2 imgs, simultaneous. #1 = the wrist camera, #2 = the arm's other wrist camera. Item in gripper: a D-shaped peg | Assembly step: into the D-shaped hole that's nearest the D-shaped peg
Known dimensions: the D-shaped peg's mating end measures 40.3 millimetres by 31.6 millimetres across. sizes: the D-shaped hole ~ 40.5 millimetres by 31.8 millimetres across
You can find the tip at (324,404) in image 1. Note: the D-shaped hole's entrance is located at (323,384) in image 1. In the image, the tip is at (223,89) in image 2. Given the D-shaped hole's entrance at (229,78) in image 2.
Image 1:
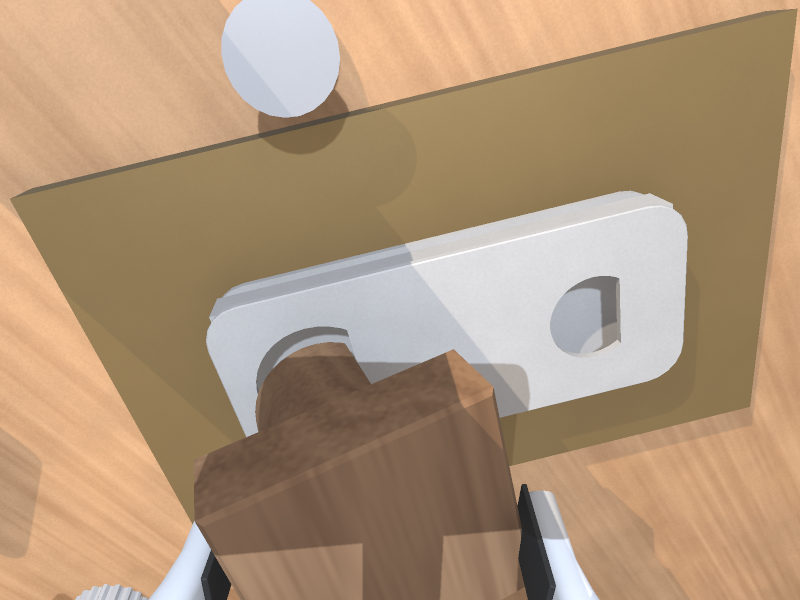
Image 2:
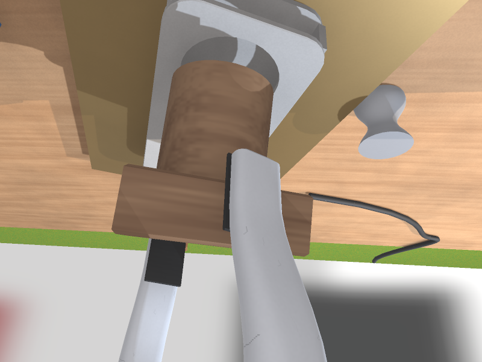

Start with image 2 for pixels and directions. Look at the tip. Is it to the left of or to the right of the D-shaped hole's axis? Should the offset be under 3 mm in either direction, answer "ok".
ok
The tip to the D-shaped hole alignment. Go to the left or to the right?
Right
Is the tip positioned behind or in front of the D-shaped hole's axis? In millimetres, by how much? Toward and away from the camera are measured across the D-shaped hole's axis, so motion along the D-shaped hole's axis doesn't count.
In front, 0.7 mm
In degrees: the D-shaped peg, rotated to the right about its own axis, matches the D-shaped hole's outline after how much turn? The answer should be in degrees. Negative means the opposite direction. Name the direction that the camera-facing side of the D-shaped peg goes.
2
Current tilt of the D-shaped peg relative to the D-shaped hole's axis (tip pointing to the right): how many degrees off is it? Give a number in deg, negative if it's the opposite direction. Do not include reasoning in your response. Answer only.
1
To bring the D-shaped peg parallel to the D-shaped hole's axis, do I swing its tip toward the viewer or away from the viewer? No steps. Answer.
Away
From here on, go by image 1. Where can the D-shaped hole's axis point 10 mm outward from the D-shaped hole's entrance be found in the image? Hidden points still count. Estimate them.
(323,404)
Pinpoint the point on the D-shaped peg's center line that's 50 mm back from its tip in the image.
(377,521)
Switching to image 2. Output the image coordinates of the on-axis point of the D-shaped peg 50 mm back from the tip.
(205,214)
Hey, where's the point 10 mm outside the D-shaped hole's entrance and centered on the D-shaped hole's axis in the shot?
(227,97)
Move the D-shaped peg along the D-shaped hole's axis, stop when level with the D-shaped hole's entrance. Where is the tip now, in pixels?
(224,76)
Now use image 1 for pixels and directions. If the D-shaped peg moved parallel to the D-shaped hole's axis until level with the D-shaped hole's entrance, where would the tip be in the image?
(325,390)
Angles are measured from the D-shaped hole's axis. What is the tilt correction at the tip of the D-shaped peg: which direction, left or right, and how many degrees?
Right, 13°
